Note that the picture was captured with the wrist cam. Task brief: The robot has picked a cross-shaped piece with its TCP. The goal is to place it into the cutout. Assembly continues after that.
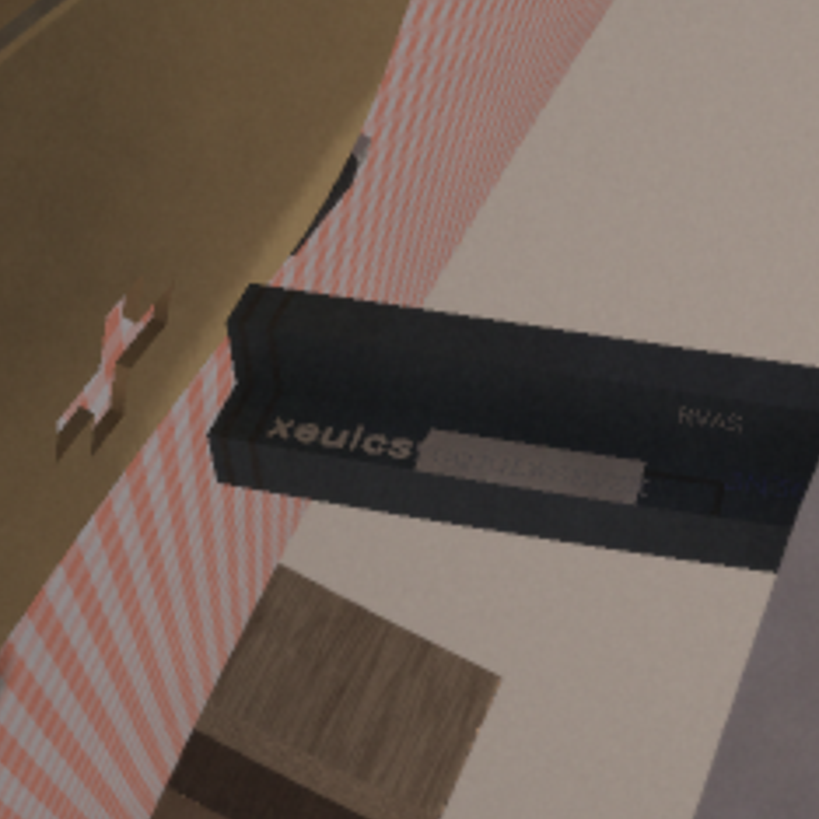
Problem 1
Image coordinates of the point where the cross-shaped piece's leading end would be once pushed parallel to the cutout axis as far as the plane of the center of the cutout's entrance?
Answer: (146, 328)
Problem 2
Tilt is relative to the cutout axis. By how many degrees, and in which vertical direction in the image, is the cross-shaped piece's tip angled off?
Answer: 17.3° down
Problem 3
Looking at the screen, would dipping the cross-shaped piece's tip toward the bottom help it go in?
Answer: No
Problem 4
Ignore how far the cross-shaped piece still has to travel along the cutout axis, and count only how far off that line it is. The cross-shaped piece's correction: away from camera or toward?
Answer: Toward the camera.
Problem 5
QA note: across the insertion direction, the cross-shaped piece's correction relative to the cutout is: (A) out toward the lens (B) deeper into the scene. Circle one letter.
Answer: A
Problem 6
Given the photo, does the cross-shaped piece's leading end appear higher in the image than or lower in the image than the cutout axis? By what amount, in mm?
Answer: Higher, 4.6 mm
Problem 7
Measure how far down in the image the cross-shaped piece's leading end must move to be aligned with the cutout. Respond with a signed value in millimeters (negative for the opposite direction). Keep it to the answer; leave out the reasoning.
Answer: 4.6
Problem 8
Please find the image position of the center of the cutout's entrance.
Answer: (115, 369)
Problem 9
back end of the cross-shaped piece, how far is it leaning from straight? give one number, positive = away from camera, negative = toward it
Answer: -11.2°
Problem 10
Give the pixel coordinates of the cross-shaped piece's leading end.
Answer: (251, 387)
